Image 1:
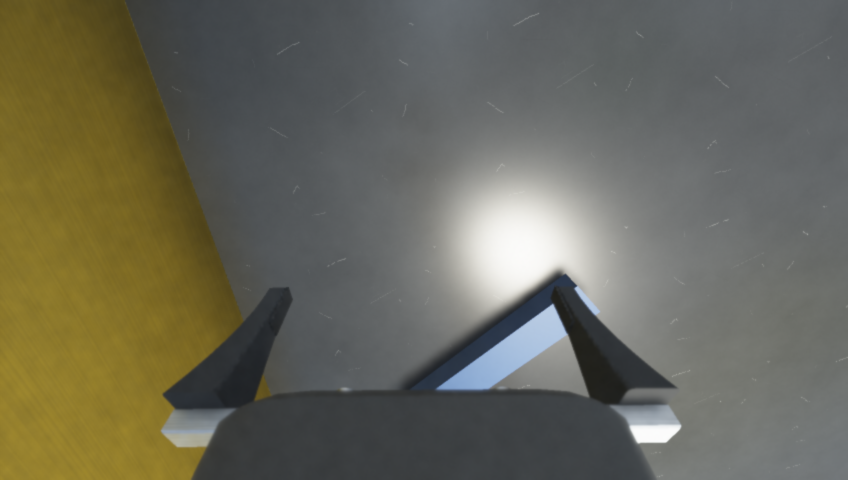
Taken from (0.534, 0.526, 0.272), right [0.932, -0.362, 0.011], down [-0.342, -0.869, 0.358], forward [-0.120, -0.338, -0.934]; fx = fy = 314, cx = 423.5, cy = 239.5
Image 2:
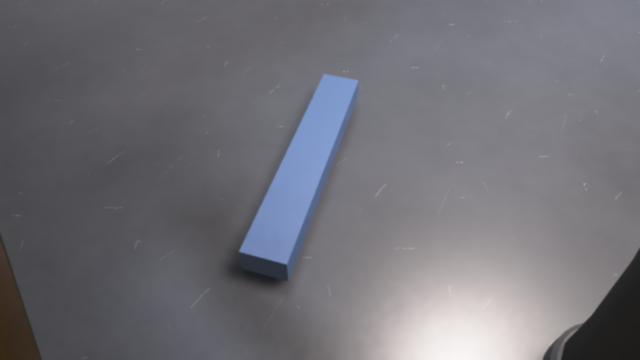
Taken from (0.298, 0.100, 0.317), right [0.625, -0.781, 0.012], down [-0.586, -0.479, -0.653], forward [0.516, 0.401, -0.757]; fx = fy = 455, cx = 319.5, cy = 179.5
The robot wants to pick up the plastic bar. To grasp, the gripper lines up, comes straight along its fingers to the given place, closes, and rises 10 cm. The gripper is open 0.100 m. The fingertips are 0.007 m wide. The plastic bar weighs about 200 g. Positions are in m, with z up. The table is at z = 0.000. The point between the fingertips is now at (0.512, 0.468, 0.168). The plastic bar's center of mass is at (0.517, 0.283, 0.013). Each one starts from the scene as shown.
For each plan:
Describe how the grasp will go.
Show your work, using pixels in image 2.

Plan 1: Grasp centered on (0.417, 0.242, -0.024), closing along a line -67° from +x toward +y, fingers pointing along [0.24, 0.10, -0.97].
Open fingertips: (214, 266) and (328, 297)
Their height above the table: -0.024 m
Way in: a finger hits the table at (326, 294).
Answer: A finger hits the table on the way in.

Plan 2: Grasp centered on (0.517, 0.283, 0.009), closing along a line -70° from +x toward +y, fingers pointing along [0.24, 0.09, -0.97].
Open fingertips: (259, 150) and (361, 177)
Their height above the table: 0.009 m
Way in: clear.
The fingers overlap it by 0.018 m from their tips.
Width at the pads: 0.037 m
Once gripped, the pads press on it head-on.
Weight: about 200 g
Center of mass: (308, 161)
The pads can hold that.
Answer: It's held firmly, and lifts cleanly.

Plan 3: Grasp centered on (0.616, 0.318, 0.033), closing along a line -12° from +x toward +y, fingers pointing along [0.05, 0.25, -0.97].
Open fingertips: (306, 96) and (379, 59)
Their height above the table: 0.033 m
Way in: clear.
Between the pads: nothing. They close 0.007 m short of it.
Answer: The fingers miss it, and close on air.

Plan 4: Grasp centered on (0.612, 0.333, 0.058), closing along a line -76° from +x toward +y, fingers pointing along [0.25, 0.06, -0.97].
Open fingertips: (286, 39) and (378, 64)
Their height above the table: 0.058 m
Way in: clear.
Between the pads: nothing. They close 0.033 m short of it.
Answer: The fingers miss it, and close on air.

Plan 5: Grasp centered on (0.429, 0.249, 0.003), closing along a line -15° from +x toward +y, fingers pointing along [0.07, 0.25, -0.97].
Open fingertips: (216, 284) and (322, 220)
Their height above the table: 0.003 m
Way in: clear.
The fingers overlap it by 0.024 m from their tips.
They meet a corner or a slope.
That's too steep for friction to hold.
Answer: It slips out as the fingers close.

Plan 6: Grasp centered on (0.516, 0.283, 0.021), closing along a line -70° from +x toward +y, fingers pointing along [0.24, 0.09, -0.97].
Open fingertips: (257, 141) and (361, 169)
Their height above the table: 0.021 m
Way in: clear.
The fingers overlap it by 0.006 m from their tips.
Width at the pads: 0.037 m
Once gripped, the pads press on it head-on.
Weight: about 200 g
Center of mass: (308, 161)
The pads can hold that.
Answer: It's held firmly, and lifts cleanly.
